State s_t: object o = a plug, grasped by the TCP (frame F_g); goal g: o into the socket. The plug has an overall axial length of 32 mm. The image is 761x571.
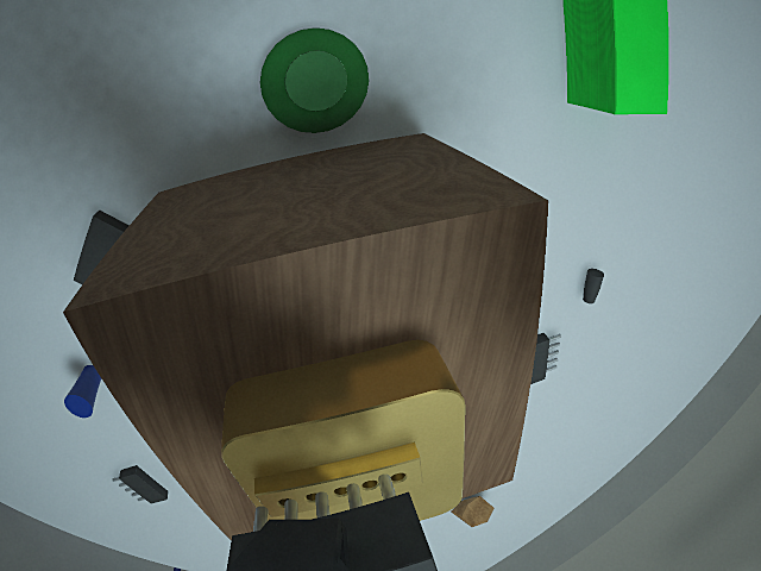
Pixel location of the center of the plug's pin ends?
[321, 496]
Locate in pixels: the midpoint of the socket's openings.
[341, 492]
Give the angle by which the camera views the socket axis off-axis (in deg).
58
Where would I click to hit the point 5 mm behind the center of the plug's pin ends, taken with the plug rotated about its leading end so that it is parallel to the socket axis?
[324, 513]
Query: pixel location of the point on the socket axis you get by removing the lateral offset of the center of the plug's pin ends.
[346, 512]
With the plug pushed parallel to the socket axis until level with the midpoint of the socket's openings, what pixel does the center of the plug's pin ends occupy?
[318, 474]
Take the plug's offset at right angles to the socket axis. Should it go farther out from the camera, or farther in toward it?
Farther out from the camera, 10 mm.
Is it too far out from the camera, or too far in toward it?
Too far in toward the camera, 10 mm.
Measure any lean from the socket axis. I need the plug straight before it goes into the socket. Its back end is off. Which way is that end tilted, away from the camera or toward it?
Toward the camera.
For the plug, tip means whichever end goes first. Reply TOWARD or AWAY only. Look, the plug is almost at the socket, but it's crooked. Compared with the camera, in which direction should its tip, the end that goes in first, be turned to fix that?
TOWARD
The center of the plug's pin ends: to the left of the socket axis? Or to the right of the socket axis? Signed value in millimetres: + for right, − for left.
-5
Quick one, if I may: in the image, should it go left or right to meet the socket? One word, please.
right
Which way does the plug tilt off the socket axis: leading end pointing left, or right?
Right
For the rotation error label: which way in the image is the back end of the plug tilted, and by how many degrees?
Left, 3°
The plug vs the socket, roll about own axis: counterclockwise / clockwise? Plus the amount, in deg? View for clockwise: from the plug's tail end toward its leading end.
4° counterclockwise
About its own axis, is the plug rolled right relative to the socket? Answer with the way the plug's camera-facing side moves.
No
